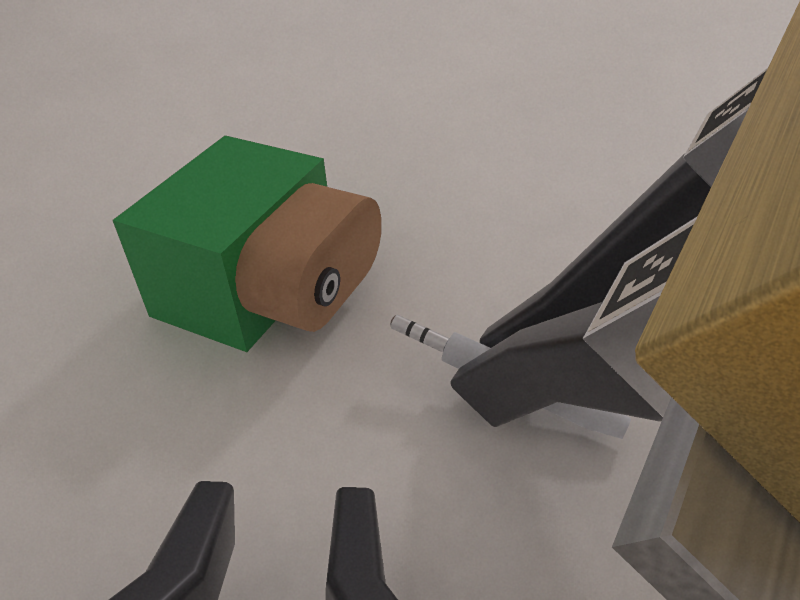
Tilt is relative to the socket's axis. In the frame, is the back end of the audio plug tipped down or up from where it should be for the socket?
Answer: down
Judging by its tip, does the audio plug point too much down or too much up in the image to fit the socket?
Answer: up
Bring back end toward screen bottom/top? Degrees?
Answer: Toward screen top, 7°
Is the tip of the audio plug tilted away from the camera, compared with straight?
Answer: No
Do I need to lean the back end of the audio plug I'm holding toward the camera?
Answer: Yes.
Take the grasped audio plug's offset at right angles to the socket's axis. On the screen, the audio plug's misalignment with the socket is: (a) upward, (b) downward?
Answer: (b) downward
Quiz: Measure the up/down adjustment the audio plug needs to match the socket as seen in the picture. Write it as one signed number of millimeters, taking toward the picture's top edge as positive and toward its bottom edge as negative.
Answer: +2.9 mm
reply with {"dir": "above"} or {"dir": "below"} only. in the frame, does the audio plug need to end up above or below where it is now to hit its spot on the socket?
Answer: {"dir": "above"}
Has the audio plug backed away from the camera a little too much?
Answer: Yes
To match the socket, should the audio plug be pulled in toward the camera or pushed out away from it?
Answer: Pulled in
